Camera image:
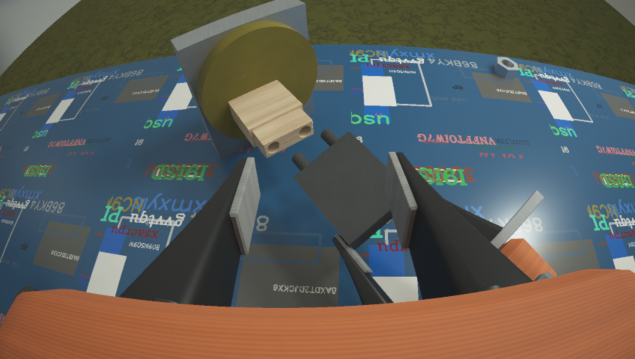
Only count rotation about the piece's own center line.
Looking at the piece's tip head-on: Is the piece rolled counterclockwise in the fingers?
Yes
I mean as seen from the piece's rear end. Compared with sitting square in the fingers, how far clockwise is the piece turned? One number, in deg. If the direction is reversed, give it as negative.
5
